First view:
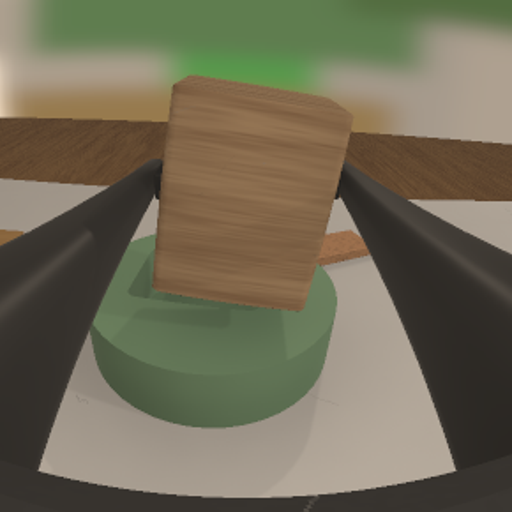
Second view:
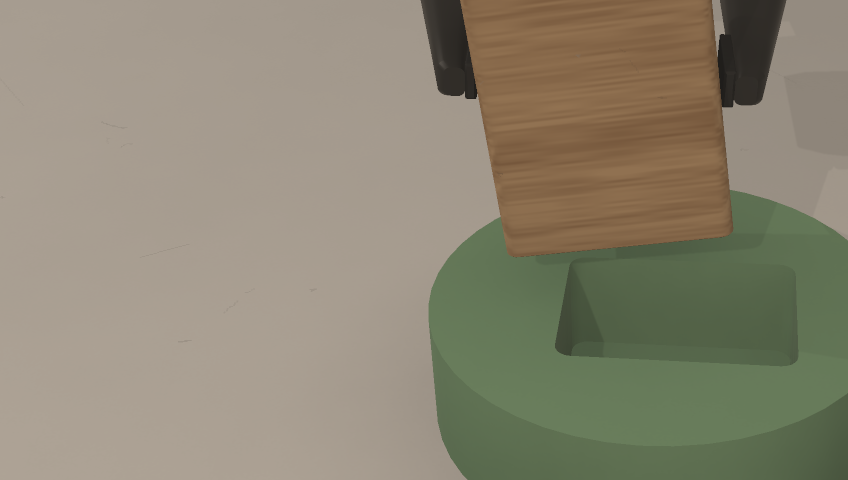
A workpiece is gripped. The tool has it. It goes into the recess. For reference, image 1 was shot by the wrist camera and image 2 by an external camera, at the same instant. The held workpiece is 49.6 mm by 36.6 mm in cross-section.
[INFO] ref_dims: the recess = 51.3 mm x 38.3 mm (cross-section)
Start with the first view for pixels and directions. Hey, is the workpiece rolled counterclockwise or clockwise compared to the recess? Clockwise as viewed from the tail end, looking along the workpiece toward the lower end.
Counterclockwise
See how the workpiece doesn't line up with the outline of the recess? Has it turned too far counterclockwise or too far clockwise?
counterclockwise
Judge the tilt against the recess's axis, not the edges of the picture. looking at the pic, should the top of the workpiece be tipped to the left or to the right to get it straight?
left
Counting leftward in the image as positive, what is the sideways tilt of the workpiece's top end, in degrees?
-6°
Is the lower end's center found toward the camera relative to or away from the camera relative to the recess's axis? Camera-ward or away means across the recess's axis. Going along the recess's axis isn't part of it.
Toward
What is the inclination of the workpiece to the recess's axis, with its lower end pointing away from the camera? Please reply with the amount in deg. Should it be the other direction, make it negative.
+1
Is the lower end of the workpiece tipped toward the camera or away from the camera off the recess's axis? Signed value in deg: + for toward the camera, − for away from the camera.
-1
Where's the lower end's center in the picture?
(230, 272)
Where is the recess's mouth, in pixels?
(199, 277)
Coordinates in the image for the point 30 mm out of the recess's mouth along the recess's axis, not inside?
(200, 211)
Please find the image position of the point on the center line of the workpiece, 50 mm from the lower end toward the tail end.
(254, 135)
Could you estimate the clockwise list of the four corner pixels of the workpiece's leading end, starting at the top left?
(169, 237), (293, 256), (304, 312), (150, 290)
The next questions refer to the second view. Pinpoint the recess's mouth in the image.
(678, 308)
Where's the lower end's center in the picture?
(618, 204)
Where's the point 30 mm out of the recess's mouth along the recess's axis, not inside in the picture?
(680, 192)
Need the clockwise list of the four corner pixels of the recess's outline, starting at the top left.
(571, 256), (795, 265), (798, 367), (552, 354)
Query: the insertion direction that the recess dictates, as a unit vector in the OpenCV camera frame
[0.07, 0.84, 0.54]
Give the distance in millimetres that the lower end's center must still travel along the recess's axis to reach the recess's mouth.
15.4 mm
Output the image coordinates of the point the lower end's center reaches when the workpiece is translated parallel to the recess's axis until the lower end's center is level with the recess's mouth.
(619, 260)
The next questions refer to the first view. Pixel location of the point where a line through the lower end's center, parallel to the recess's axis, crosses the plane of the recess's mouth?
(228, 307)
